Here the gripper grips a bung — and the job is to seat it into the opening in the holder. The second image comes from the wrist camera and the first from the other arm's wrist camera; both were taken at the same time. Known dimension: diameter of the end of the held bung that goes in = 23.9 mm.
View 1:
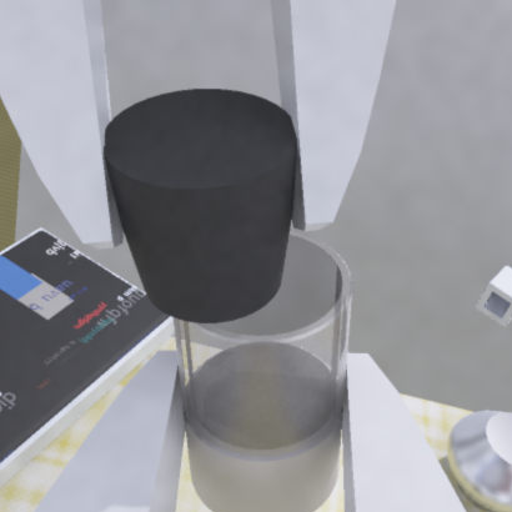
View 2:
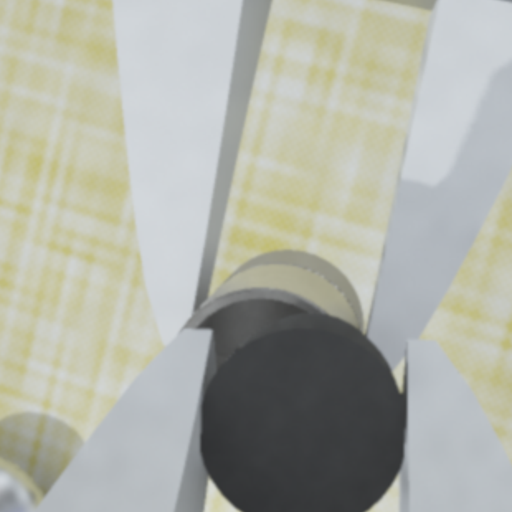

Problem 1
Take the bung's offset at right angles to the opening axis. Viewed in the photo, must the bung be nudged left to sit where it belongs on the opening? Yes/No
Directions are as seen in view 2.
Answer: Yes
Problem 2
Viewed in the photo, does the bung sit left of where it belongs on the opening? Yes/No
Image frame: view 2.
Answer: No
